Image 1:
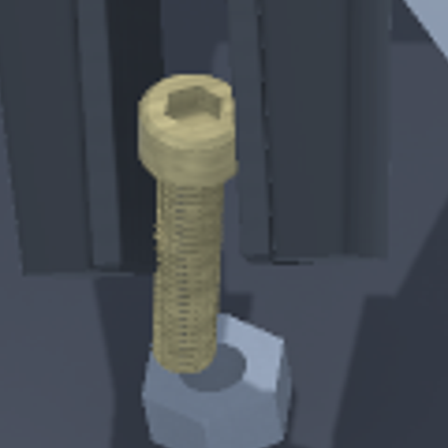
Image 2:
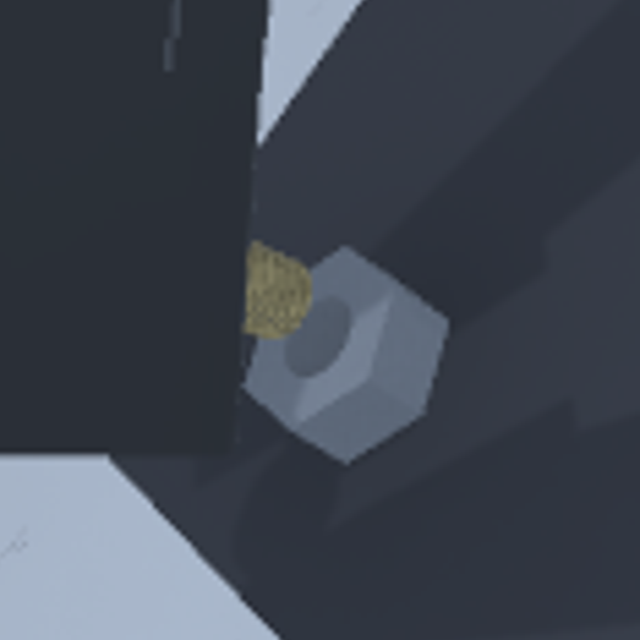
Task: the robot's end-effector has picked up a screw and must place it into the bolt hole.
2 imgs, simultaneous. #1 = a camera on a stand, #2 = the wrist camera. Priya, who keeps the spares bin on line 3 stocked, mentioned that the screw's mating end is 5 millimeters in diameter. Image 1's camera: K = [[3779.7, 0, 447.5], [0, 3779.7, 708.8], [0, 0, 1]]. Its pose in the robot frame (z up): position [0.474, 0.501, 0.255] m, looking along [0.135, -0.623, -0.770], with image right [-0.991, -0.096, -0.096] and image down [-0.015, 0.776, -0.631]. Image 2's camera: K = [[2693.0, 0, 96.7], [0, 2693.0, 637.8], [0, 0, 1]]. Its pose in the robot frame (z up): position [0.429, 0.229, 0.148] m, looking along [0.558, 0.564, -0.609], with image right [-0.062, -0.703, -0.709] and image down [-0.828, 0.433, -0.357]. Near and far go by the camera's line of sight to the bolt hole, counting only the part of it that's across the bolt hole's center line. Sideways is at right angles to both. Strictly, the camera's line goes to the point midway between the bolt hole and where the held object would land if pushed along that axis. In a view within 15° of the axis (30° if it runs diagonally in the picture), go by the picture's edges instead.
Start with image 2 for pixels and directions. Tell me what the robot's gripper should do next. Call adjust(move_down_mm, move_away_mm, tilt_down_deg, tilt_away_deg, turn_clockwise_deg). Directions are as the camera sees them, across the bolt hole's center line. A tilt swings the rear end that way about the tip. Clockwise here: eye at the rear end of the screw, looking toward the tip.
adjust(0.6, -1.8, -7, 8, 0)
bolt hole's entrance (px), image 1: (213, 367)
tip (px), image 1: (183, 351)
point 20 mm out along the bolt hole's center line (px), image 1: (173, 175)
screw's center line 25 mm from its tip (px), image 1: (193, 111)
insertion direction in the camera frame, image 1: [0.10, 0.63, 0.77]
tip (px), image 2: (282, 300)
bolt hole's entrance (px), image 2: (317, 337)
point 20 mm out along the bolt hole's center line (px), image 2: (73, 179)
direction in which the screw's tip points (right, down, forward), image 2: [0.69, 0.20, 0.69]
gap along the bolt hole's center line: 2 mm
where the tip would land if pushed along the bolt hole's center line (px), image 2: (307, 317)
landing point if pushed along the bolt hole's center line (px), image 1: (188, 372)
